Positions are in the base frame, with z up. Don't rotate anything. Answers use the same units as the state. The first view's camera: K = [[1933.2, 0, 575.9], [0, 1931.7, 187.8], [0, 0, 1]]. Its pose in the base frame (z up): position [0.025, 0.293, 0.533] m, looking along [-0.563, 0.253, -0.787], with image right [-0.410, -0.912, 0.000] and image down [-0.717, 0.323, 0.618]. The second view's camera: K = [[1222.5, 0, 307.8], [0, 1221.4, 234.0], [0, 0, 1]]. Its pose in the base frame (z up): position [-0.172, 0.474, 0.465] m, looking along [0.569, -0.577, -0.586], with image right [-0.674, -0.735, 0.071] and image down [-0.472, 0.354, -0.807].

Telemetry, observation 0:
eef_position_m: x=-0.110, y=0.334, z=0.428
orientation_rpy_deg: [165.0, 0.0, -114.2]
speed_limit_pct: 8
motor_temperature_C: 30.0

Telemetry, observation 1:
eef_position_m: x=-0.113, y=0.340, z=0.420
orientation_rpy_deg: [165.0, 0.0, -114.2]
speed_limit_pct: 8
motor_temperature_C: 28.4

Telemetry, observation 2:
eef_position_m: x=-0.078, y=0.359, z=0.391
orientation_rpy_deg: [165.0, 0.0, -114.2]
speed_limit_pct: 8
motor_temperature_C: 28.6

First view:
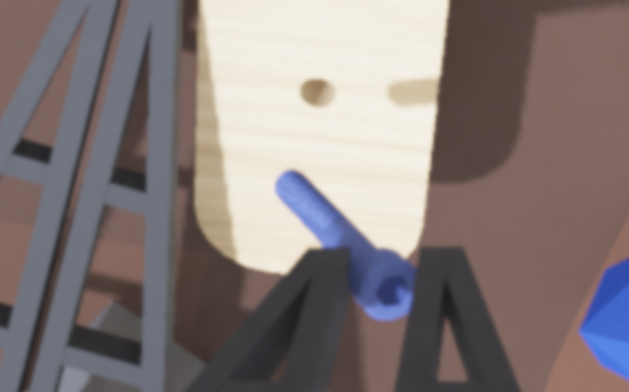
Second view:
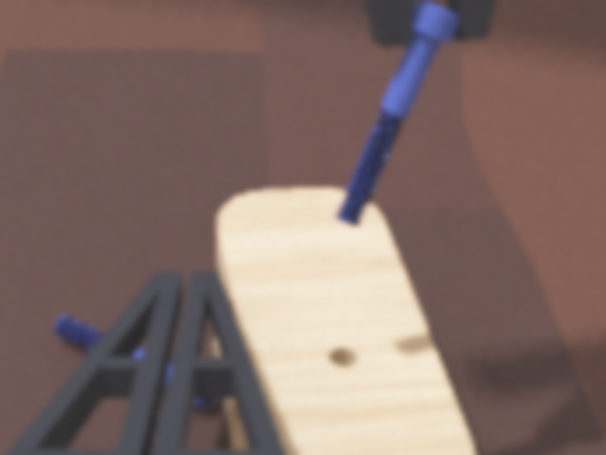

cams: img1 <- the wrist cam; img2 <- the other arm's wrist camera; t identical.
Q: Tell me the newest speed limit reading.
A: 8%
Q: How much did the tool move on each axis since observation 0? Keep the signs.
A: x=0.032, y=0.025, z=-0.037
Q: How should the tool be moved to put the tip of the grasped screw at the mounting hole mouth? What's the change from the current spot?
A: x=-0.003, y=0.001, z=-0.022
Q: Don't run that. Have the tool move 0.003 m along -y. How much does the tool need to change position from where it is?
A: x=0.000, y=-0.003, z=0.000
